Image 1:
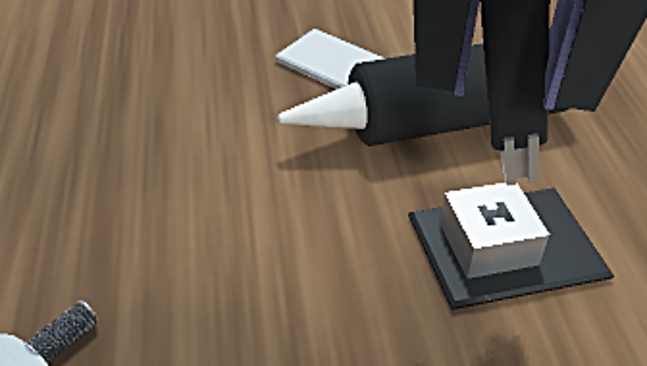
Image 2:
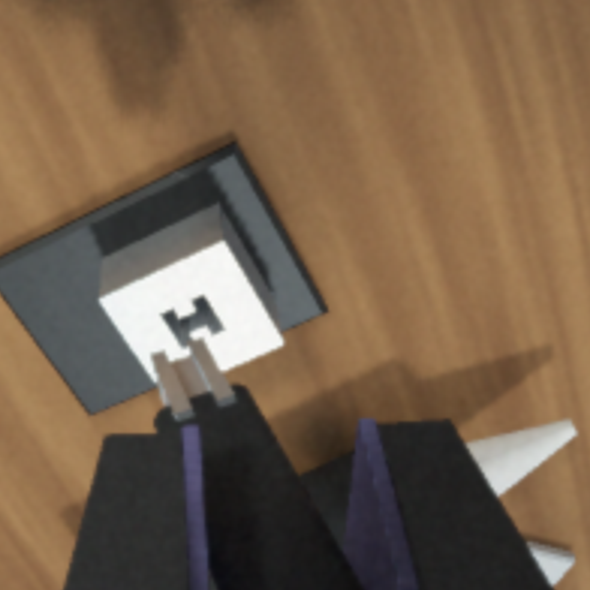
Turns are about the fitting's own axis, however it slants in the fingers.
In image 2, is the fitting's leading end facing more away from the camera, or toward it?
away
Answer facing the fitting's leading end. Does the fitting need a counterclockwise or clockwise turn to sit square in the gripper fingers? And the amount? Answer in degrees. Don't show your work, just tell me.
counterclockwise, 12°
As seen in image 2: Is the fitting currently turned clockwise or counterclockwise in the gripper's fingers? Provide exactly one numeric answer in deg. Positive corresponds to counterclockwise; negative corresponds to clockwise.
12
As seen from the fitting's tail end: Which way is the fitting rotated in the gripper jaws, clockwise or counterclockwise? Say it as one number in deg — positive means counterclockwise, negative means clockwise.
12
